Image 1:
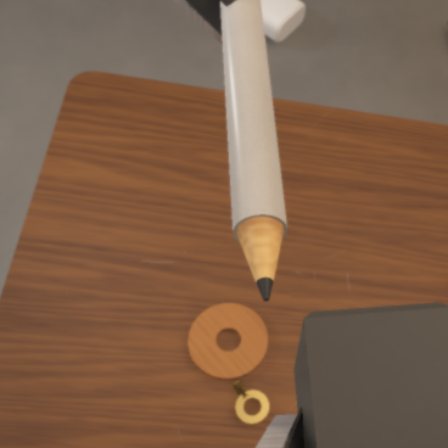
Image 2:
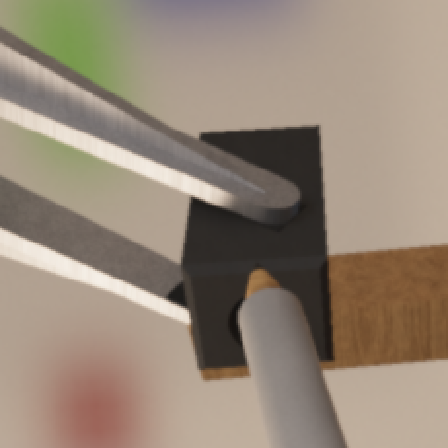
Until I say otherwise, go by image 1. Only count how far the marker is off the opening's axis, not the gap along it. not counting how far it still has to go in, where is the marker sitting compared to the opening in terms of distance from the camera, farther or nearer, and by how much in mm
nearer, 3.3 mm
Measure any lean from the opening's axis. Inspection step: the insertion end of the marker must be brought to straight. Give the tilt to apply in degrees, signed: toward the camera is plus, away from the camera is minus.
-9°
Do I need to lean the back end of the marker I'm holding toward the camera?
Yes.
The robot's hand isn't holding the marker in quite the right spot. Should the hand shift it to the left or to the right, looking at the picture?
It should shift it to the right.
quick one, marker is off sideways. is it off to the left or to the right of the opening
to the left
